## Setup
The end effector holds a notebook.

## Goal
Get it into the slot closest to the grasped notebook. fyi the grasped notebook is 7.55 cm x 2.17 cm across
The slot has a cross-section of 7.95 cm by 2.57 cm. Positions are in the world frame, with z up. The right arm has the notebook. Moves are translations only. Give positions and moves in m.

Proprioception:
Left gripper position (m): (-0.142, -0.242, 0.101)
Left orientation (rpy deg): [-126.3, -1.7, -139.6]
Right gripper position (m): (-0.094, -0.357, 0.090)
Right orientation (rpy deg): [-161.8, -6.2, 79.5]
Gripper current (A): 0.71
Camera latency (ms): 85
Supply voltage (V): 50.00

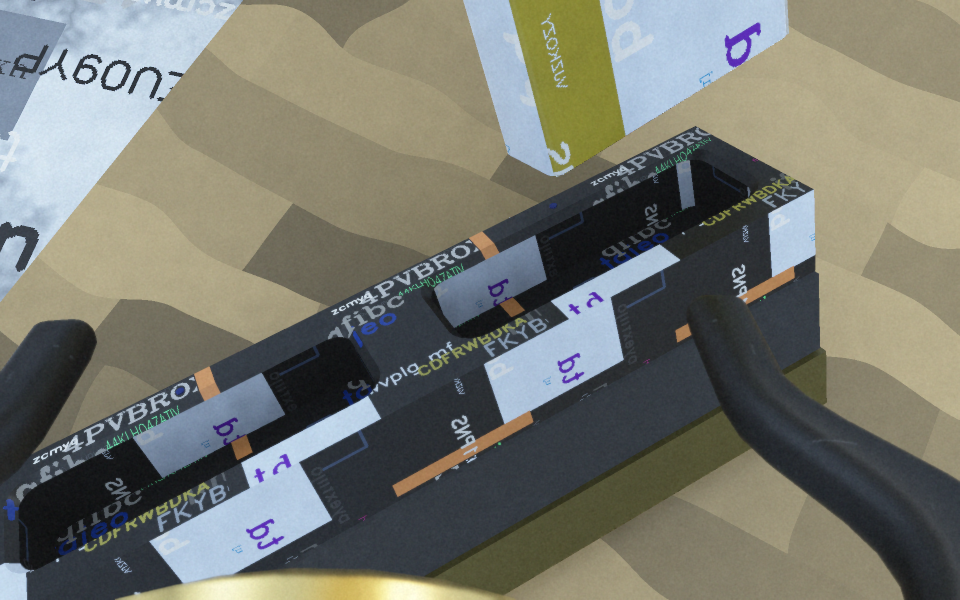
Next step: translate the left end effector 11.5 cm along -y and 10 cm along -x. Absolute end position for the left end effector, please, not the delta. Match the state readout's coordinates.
(-0.242, -0.357, 0.101)
